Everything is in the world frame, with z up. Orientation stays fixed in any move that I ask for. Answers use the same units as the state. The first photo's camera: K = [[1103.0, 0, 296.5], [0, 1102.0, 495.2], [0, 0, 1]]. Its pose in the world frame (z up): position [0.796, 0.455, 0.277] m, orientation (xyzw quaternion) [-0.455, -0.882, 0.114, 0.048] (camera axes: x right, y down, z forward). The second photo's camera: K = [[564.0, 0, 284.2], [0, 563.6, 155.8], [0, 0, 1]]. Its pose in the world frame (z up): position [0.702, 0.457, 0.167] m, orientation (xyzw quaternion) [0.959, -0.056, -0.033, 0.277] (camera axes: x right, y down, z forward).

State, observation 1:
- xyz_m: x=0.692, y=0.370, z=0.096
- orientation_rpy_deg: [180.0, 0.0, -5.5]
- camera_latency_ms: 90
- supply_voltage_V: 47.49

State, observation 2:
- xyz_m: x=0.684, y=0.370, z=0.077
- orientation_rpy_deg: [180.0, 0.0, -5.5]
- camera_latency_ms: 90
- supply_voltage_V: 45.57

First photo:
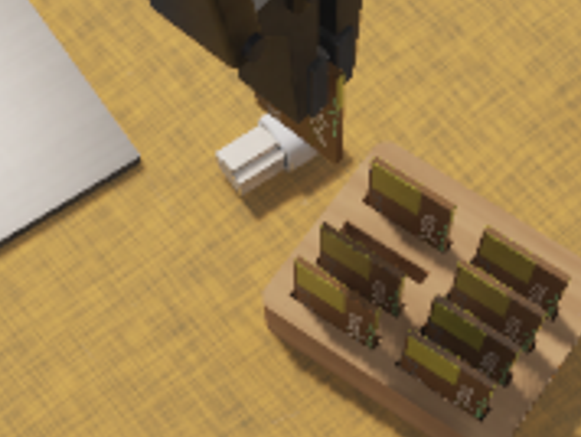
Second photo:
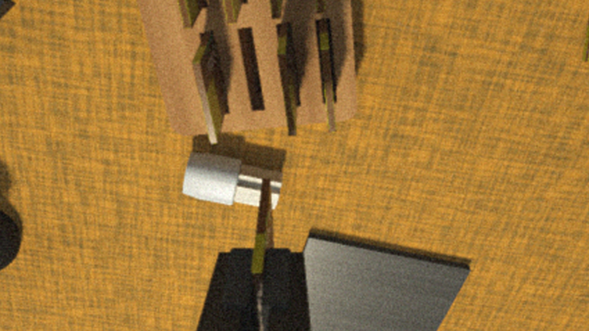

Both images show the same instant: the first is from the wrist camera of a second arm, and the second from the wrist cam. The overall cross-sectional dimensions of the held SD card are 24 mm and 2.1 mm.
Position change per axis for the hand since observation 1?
x=-0.008, y=0.000, z=-0.019

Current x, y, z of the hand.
x=0.684, y=0.370, z=0.077
